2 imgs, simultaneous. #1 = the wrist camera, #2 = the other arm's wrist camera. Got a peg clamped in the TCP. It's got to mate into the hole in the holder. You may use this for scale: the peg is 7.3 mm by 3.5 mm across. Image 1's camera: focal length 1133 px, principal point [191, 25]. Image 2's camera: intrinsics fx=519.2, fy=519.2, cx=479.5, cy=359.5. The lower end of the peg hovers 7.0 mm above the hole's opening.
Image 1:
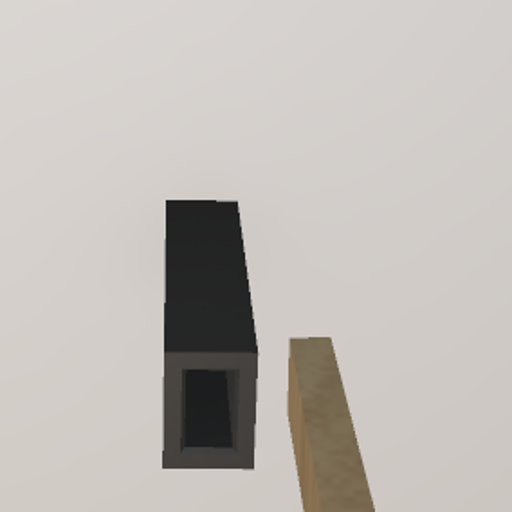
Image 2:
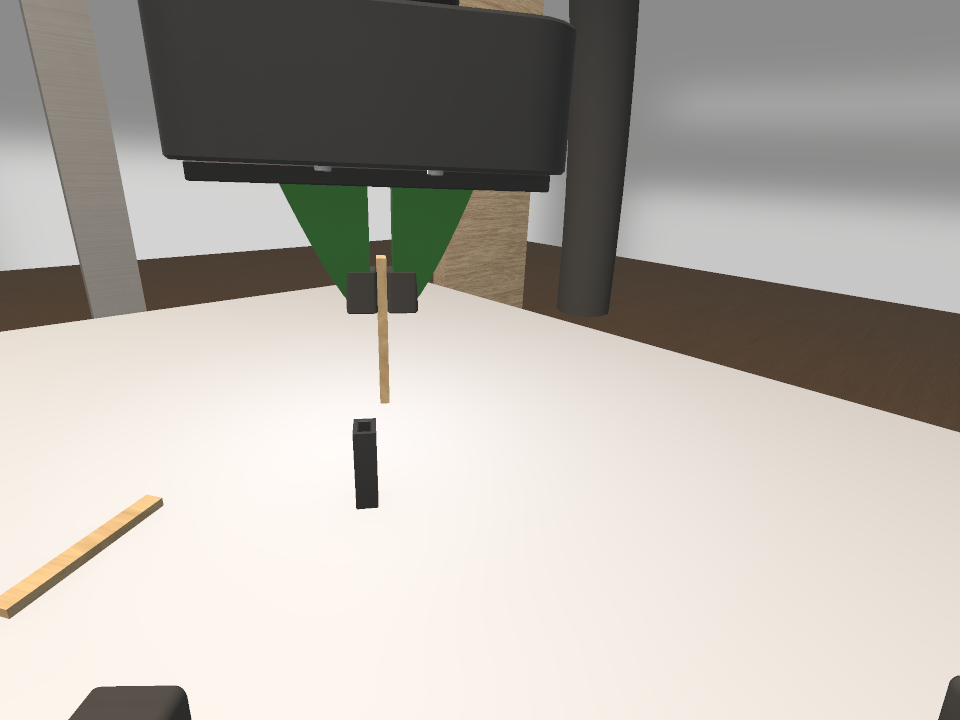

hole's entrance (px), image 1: [209, 411]
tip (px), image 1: [308, 375]
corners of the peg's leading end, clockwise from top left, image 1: [289, 337], [330, 337], [327, 412], [287, 412]
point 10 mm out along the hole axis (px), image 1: [213, 481]
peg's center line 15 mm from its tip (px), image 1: [333, 491]
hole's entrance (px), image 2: [364, 425]
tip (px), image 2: [384, 399]
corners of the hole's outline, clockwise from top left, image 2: [358, 421], [370, 420], [370, 430], [358, 431]
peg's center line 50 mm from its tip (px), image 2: [381, 275]
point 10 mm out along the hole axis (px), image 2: [363, 402]
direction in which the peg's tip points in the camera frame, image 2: [-0.04, 0.93, 0.35]
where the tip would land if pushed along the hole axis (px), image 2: [385, 415]
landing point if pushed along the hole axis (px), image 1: [299, 332]
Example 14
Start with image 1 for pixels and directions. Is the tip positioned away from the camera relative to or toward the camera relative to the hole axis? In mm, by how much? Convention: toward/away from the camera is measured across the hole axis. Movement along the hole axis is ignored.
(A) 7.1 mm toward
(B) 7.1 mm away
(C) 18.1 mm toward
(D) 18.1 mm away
A
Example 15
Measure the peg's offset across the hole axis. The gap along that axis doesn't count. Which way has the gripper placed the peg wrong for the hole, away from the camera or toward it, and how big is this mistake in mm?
Toward the camera, 7.1 mm.
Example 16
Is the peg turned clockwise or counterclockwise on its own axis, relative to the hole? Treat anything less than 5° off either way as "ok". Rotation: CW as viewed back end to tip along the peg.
ok
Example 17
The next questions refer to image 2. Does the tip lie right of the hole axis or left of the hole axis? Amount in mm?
right, 8.1 mm
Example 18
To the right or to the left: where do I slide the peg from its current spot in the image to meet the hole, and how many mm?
To the left, 8.1 mm
